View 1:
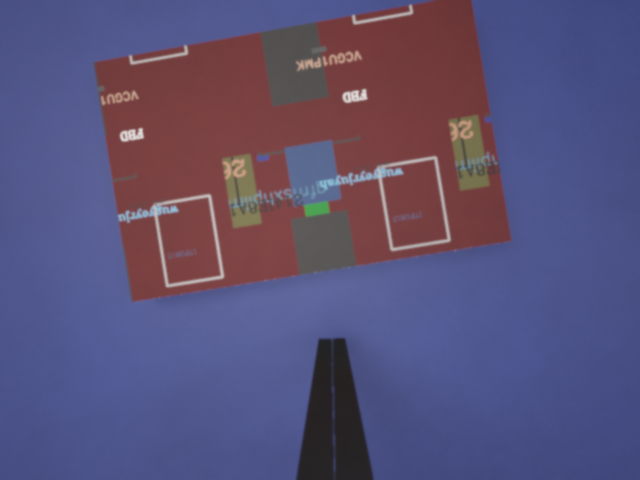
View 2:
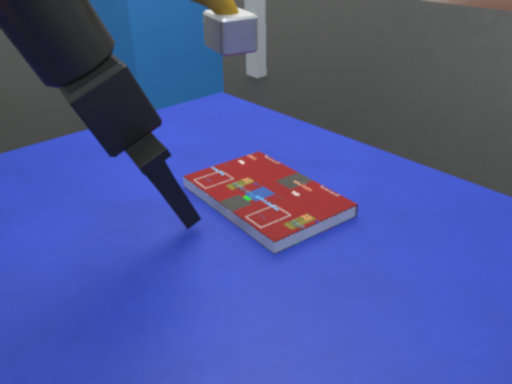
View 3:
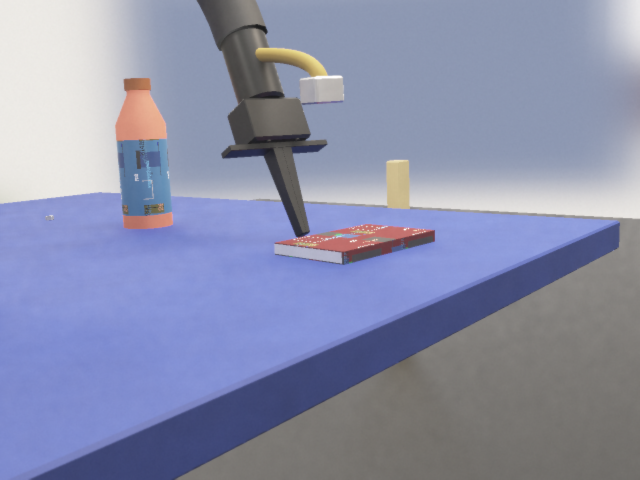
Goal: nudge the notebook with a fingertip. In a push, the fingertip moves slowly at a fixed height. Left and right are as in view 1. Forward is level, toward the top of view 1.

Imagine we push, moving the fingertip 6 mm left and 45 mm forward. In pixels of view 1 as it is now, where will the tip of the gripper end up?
[313, 220]

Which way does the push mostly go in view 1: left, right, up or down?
up

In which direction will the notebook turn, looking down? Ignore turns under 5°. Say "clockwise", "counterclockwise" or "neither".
neither
